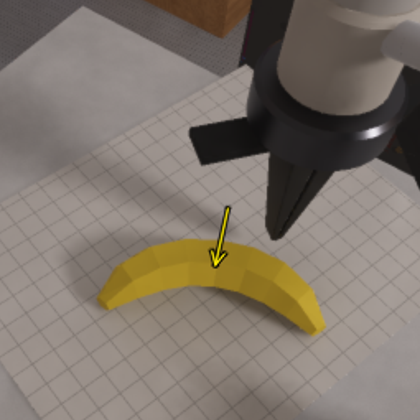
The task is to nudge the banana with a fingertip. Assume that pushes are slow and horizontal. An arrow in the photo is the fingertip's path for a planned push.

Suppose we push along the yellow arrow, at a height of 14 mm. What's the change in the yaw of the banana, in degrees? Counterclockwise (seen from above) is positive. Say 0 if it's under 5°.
0
